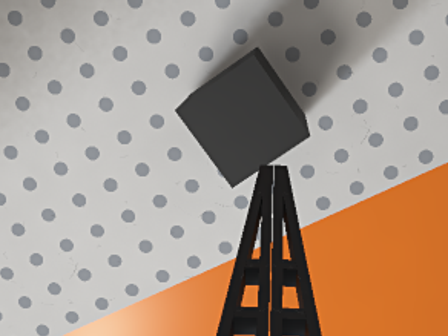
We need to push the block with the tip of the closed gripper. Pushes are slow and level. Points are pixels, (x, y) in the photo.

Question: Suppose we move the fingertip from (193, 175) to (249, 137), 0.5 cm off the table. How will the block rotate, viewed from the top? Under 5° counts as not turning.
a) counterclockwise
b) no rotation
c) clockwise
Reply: a
